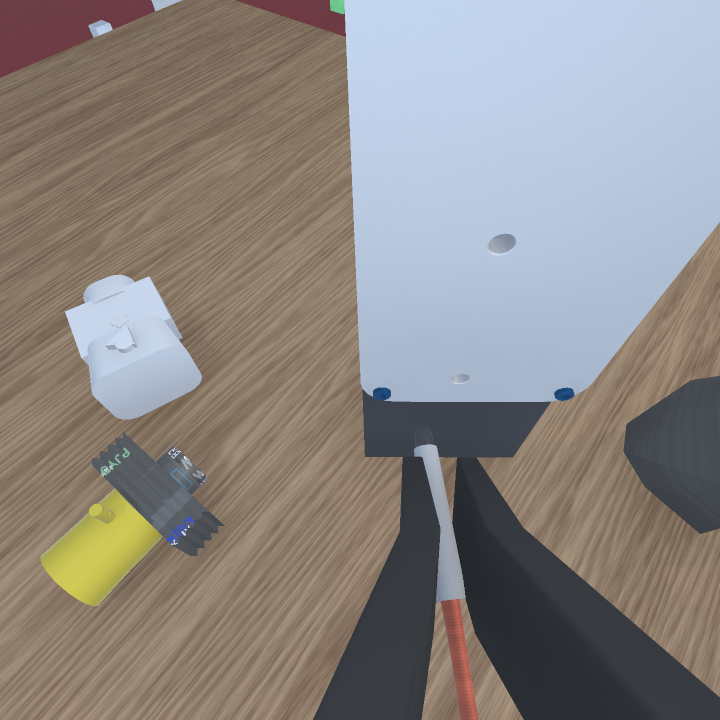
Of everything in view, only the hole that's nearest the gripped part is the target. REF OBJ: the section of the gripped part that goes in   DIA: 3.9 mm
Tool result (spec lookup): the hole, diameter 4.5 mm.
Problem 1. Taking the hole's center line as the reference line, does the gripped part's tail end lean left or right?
right
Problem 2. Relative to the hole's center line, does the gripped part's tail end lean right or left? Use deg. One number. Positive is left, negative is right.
-5.0
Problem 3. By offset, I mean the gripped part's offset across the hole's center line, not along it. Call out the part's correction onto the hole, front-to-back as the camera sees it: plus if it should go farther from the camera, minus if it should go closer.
+7 mm
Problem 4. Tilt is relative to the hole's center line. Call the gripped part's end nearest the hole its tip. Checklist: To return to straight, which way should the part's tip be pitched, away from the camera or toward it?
The tip should be pitched 4.5° away from the camera.
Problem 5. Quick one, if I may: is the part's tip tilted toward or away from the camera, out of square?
Toward
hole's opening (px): (460, 379)
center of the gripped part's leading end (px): (422, 429)
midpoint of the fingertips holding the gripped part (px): (437, 503)
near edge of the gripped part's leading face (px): (421, 427)
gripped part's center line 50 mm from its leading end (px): (467, 706)
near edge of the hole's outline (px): (460, 374)
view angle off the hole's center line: 59.7 degrees
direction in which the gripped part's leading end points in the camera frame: [-0.09, -0.86, 0.50]
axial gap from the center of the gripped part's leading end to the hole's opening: 1.6 cm
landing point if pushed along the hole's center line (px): (418, 368)
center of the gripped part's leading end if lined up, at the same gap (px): (467, 438)
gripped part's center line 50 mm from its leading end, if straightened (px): (440, 709)
